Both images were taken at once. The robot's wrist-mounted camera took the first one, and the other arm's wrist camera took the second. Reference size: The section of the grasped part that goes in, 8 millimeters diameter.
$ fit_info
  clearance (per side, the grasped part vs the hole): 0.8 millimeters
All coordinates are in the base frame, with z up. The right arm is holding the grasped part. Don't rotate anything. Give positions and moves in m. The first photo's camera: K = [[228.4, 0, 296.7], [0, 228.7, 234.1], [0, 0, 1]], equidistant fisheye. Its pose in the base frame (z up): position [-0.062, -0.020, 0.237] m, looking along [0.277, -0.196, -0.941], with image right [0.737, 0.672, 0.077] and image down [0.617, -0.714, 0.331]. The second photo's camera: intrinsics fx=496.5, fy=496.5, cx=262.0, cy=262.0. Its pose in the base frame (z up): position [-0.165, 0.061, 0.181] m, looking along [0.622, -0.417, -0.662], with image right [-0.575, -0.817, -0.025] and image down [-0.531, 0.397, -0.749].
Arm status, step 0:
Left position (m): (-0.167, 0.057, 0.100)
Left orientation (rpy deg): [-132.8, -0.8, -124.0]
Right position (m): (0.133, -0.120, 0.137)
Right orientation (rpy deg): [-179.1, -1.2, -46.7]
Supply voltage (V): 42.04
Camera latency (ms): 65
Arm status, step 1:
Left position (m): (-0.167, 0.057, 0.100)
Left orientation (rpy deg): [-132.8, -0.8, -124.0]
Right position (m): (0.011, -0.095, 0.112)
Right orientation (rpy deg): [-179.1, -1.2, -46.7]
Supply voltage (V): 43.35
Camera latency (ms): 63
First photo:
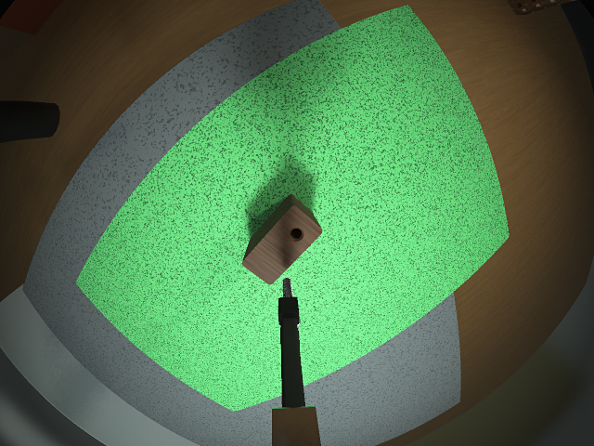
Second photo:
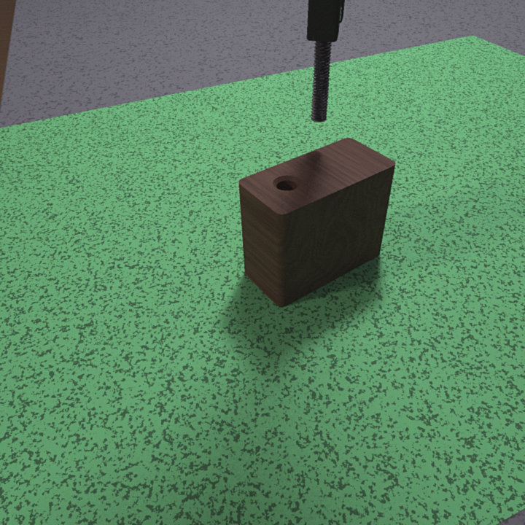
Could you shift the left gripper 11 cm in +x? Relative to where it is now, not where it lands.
(0.110, 0.000, 0.000)
